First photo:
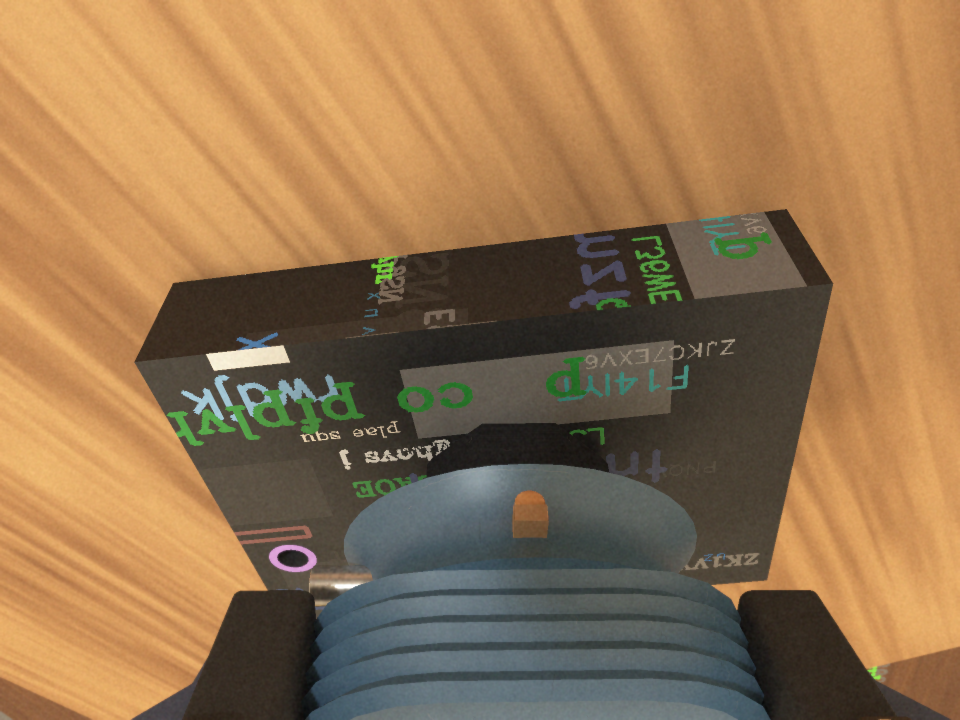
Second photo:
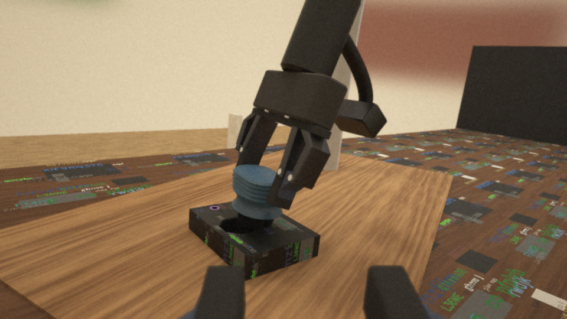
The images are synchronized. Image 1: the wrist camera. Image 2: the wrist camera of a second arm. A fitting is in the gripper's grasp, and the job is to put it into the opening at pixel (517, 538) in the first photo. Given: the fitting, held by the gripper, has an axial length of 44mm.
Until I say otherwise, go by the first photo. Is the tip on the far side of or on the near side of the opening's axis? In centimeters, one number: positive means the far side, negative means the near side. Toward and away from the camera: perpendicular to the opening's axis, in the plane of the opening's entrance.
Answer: -1.63

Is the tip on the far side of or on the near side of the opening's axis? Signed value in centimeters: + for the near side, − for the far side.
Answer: 1.63
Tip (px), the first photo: [515, 480]
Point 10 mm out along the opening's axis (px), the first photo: [520, 587]
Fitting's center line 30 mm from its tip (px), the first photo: [527, 654]
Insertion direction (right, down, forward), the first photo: [-0.02, -0.66, 0.75]
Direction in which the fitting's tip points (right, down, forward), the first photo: [-0.02, -0.66, 0.75]
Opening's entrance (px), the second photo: [238, 225]
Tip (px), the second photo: [255, 221]
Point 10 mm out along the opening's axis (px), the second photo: [239, 213]
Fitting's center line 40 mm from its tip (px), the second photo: [259, 177]
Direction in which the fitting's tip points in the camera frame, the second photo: [-0.10, 0.97, 0.23]
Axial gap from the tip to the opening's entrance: 0.02 cm
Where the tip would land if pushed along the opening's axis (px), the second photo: [255, 222]
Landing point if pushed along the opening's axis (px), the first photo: [515, 479]

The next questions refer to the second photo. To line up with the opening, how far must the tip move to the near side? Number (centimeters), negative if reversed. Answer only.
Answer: 0.83

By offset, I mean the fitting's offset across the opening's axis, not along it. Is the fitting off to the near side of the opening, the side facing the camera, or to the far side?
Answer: far
